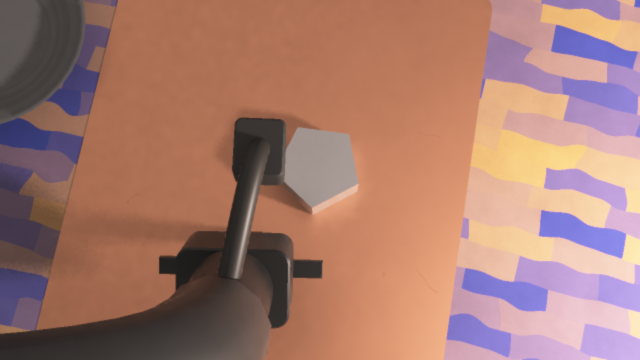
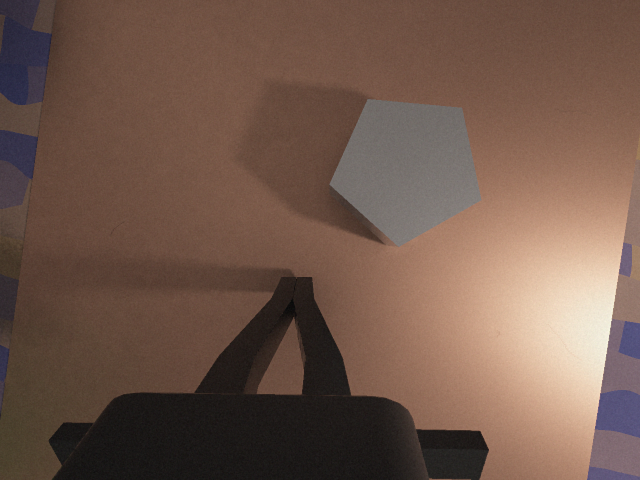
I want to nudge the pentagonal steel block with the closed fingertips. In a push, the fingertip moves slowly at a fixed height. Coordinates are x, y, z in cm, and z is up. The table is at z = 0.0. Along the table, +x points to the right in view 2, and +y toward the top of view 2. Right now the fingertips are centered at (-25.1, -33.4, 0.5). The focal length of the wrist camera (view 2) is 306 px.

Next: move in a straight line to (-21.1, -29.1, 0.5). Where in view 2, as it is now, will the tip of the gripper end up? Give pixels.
(372, 204)

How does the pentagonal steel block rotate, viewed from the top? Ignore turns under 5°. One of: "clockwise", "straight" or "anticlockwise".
straight

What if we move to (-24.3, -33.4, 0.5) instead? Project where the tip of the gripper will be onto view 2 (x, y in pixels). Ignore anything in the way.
(312, 286)
